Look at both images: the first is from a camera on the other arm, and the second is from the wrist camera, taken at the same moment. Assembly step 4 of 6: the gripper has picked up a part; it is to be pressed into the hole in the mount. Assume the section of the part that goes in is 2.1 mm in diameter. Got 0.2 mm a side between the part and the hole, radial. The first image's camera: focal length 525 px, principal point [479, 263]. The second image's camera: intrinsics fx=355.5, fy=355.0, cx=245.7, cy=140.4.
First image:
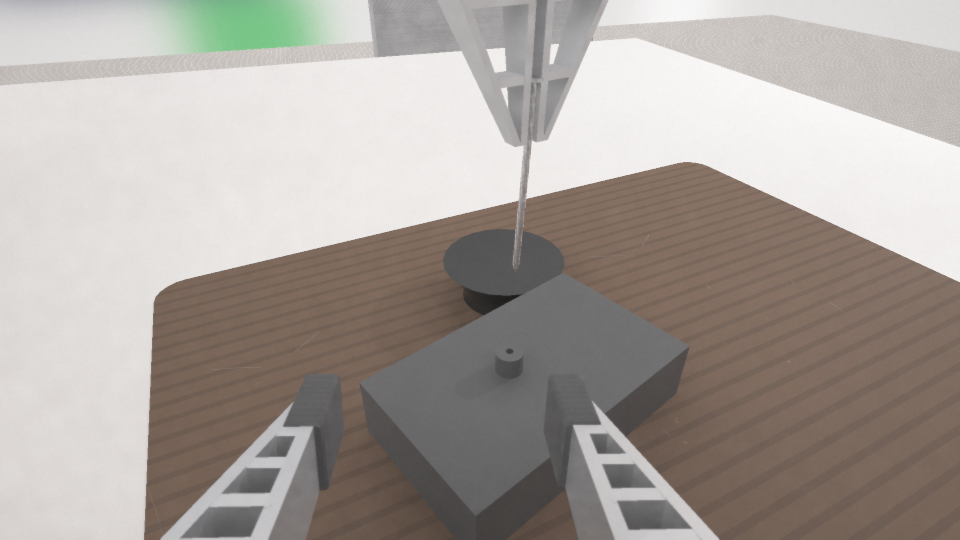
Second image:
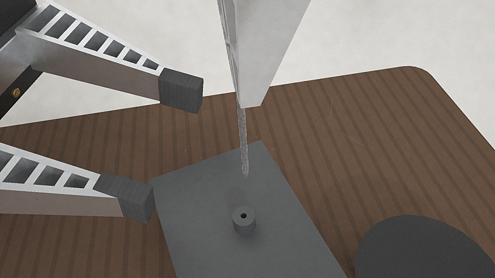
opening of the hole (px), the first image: [509, 351]
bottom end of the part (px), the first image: [515, 272]
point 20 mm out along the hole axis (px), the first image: [511, 303]
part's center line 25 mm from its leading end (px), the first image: [522, 197]
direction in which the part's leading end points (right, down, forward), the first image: [-0.05, 0.85, 0.52]
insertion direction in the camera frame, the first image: [0.01, 0.83, 0.55]
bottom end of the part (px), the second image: [246, 177]
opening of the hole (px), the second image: [243, 215]
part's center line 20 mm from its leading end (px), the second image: [243, 142]
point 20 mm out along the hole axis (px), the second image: [240, 188]
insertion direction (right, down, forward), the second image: [0.06, 0.67, 0.74]
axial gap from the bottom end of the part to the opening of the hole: 29 mm
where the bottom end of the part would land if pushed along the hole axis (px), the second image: [250, 219]
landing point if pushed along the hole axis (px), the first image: [512, 344]

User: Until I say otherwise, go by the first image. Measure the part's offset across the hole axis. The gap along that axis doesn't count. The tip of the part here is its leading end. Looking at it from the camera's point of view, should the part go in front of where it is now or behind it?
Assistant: front

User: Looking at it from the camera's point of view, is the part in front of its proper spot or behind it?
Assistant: behind

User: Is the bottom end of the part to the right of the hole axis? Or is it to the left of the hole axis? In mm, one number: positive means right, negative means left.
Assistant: +1

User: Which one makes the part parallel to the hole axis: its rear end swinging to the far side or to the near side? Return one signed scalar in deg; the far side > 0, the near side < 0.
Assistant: -2

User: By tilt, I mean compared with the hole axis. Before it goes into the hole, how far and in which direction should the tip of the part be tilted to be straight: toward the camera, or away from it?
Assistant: 2° away from the camera

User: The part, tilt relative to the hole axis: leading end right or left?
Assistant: left

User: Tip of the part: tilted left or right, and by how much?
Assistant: Left by 3°
